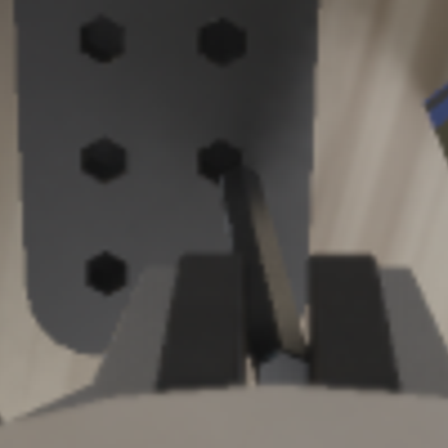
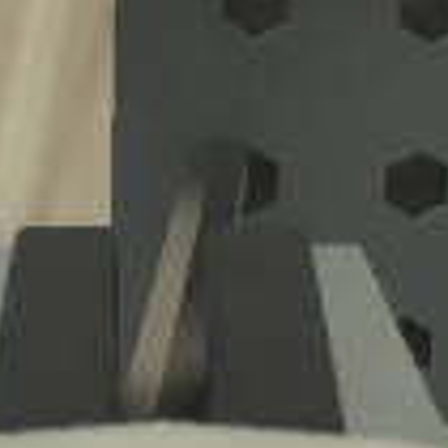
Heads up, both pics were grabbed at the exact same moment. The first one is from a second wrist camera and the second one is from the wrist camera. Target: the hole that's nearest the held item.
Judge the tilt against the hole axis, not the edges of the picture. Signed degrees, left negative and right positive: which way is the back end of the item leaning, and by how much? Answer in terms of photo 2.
-6°
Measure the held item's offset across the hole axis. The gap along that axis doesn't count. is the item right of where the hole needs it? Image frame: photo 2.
no
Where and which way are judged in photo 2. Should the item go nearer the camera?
No
